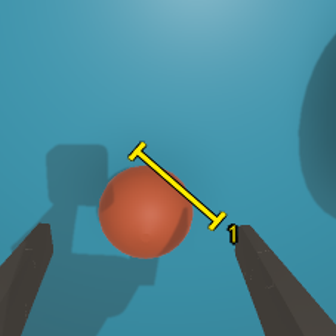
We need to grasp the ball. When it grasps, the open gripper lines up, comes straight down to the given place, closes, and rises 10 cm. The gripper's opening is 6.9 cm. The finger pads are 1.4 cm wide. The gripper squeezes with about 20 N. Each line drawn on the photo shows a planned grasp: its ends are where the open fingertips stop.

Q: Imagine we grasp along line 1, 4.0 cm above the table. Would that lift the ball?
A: No.
